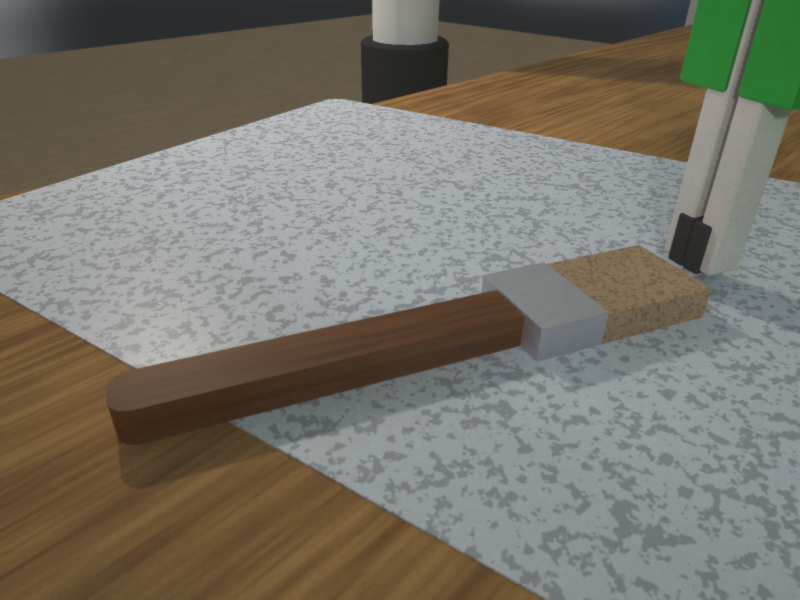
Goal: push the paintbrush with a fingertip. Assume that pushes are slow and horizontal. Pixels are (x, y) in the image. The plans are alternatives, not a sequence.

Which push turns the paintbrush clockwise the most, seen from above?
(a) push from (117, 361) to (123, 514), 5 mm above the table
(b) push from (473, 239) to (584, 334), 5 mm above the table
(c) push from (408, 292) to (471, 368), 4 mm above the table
(b)

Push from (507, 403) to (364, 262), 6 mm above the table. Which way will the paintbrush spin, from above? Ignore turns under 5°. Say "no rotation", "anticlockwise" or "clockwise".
clockwise

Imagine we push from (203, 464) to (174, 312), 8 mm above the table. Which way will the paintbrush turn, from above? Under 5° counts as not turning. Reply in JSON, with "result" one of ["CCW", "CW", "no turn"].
{"result": "CW"}

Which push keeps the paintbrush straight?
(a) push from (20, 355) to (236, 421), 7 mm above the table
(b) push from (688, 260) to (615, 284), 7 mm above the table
(b)

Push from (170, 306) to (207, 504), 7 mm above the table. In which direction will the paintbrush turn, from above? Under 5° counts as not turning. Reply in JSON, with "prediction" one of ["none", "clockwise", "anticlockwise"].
{"prediction": "anticlockwise"}

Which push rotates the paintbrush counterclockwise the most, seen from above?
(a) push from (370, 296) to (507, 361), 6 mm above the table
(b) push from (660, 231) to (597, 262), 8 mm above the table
(a)

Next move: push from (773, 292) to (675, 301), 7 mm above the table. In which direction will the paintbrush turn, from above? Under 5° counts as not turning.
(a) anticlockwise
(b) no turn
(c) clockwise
b

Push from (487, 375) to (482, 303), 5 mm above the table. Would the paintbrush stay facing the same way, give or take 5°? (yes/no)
yes

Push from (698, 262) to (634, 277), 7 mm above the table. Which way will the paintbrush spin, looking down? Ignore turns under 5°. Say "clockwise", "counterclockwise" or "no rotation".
no rotation

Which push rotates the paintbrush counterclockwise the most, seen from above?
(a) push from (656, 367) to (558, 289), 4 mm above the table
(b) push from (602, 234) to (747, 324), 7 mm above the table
(a)
